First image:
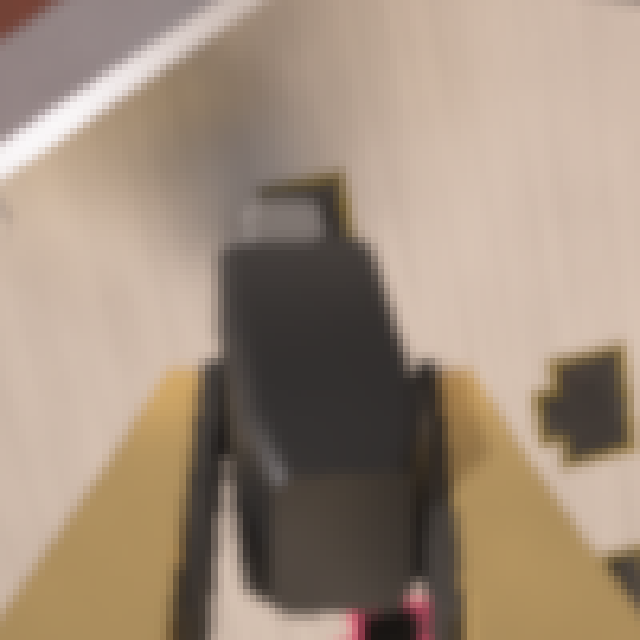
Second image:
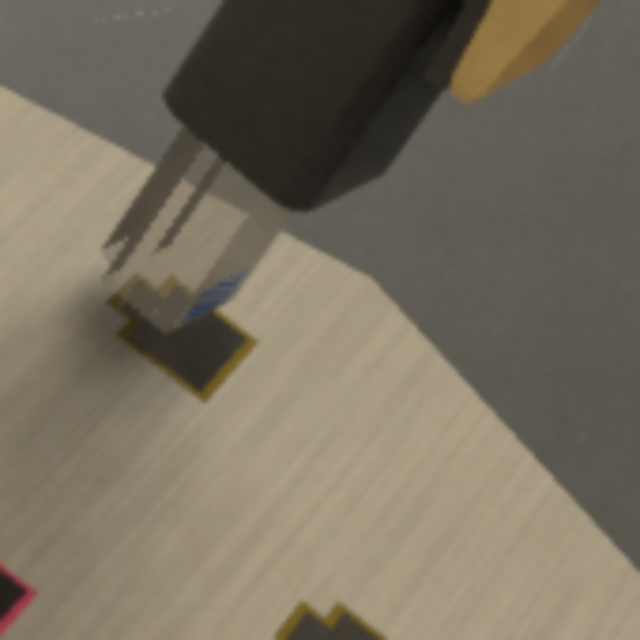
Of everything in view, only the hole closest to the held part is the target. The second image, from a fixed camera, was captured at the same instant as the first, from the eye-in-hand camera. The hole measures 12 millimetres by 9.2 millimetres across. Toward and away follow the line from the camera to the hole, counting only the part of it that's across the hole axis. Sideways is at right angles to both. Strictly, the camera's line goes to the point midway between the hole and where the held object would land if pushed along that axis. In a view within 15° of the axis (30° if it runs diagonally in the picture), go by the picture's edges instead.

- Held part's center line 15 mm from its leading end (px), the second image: (271, 138)
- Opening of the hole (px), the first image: (313, 241)
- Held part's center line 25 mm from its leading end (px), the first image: (306, 375)
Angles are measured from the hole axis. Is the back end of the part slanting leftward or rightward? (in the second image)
It slants leftward.
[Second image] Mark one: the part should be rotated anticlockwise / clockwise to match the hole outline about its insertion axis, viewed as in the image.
anticlockwise
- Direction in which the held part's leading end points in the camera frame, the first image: [-0.10, -0.37, 0.92]
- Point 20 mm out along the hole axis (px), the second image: (334, 139)
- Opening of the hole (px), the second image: (187, 338)
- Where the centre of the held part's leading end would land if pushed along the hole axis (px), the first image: (278, 248)
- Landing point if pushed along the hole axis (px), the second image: (152, 310)
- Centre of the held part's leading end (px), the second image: (166, 291)
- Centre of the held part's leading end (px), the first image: (281, 256)
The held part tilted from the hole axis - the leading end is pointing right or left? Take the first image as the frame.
Right
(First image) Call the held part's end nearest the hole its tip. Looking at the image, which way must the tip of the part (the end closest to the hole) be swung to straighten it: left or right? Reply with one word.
left
